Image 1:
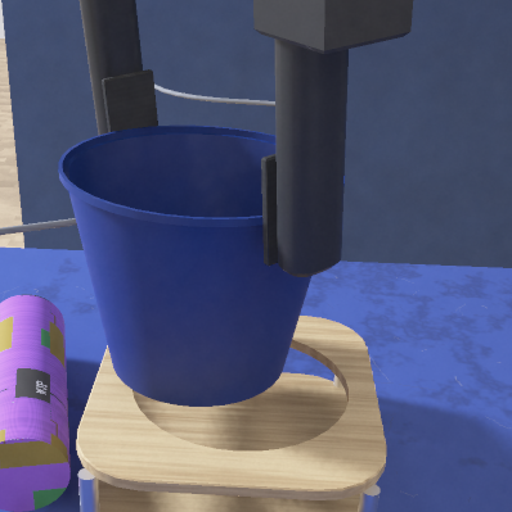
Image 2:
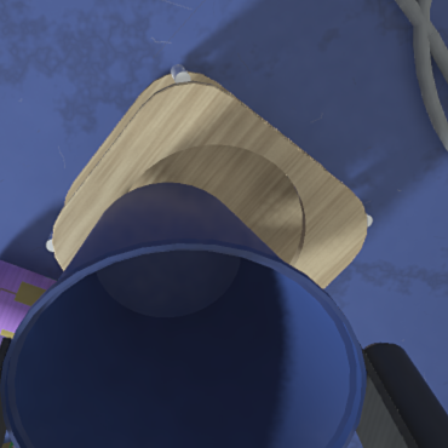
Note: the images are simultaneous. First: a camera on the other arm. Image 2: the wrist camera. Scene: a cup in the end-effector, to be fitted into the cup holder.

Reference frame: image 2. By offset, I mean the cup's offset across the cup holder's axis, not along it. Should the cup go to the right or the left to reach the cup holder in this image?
The right
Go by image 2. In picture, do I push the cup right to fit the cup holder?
Yes
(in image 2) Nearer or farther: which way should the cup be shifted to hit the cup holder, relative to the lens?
Nearer
